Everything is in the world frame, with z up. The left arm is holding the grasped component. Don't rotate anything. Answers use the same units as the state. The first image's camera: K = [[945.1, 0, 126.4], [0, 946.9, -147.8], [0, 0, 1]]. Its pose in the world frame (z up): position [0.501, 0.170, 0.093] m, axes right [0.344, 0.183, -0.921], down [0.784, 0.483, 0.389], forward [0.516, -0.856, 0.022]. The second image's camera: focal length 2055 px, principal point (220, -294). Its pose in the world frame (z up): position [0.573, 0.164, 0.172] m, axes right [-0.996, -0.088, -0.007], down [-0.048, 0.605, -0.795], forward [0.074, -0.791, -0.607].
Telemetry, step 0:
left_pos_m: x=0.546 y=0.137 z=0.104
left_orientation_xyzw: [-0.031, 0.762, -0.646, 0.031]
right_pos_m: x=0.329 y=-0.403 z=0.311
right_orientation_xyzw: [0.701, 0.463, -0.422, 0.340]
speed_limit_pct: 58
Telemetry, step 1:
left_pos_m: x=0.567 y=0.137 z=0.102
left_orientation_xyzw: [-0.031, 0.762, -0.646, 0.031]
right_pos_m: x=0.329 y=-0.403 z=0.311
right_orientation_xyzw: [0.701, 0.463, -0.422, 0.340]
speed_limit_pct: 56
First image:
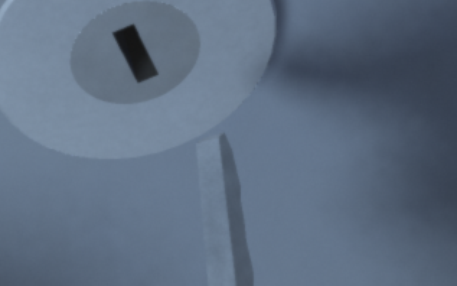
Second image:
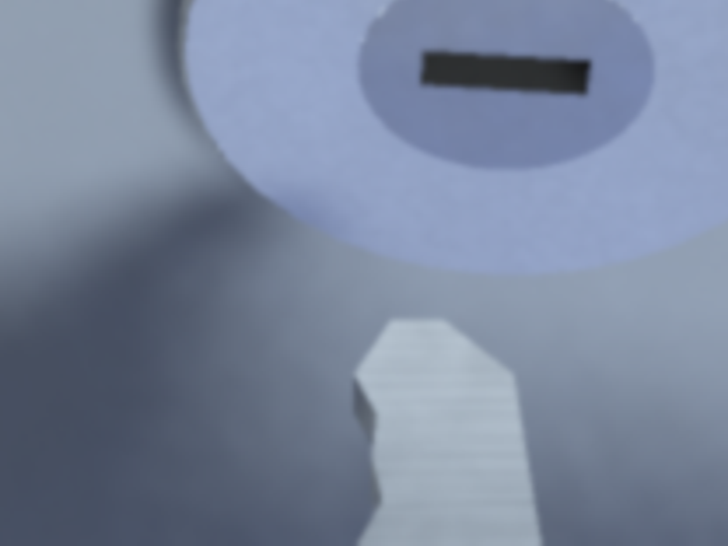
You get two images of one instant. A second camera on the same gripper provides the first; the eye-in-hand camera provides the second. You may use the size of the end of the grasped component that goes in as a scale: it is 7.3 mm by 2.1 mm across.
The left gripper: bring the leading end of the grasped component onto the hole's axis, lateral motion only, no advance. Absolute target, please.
x=0.563 y=0.137 z=0.106
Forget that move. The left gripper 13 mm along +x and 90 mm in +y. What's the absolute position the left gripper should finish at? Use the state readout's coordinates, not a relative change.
x=0.580 y=0.227 z=0.102
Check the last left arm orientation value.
[-0.031, 0.762, -0.646, 0.031]
